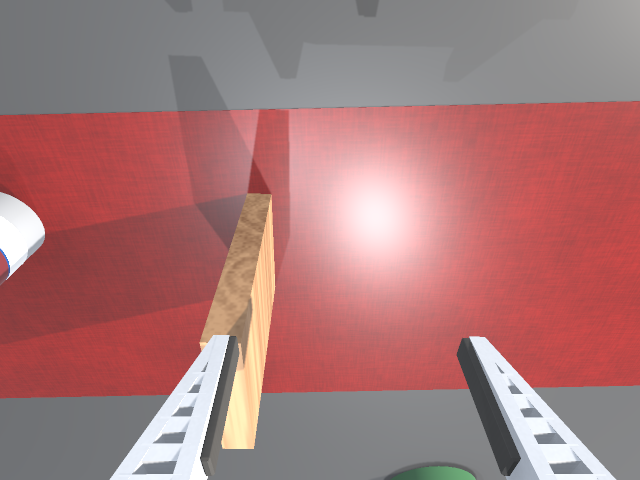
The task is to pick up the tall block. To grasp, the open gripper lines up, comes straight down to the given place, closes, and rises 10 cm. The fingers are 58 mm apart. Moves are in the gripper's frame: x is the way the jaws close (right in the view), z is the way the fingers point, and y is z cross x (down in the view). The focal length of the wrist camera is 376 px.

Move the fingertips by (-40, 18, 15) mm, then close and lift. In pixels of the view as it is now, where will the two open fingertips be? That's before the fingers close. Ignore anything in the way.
(125, 343) and (307, 344)

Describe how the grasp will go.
It's held firmly, and lifts cleanly.

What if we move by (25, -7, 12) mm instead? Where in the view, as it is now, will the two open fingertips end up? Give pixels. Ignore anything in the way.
(333, 293) and (538, 295)

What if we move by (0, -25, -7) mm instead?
(220, 291) and (496, 294)
